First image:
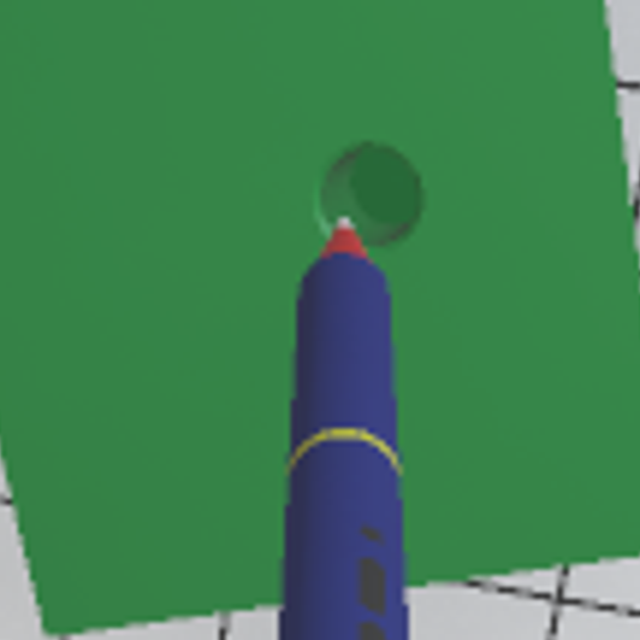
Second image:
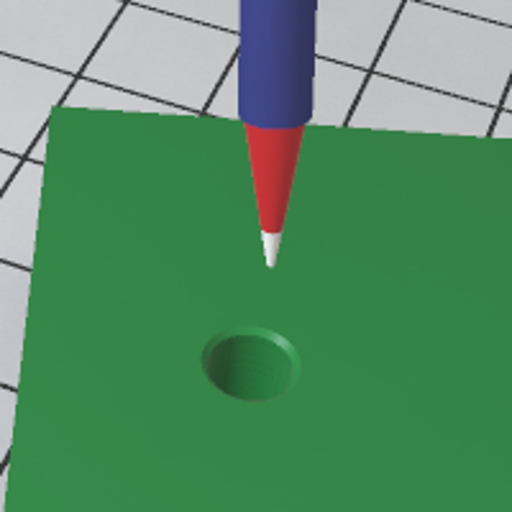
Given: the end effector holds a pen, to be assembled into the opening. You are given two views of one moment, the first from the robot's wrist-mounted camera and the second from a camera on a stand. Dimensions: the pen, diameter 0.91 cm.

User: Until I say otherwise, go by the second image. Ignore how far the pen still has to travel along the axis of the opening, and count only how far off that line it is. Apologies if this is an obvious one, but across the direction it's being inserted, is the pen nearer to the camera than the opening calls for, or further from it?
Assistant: further

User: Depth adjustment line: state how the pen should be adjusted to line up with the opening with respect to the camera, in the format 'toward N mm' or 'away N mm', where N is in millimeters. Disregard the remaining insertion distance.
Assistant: toward 0.8 mm

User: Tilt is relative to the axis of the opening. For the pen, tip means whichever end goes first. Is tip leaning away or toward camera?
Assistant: toward

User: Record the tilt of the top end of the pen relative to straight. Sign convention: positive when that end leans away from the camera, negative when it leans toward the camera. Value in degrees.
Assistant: 15°

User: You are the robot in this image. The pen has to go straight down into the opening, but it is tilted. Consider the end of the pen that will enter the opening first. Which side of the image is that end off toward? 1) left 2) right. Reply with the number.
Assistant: 2
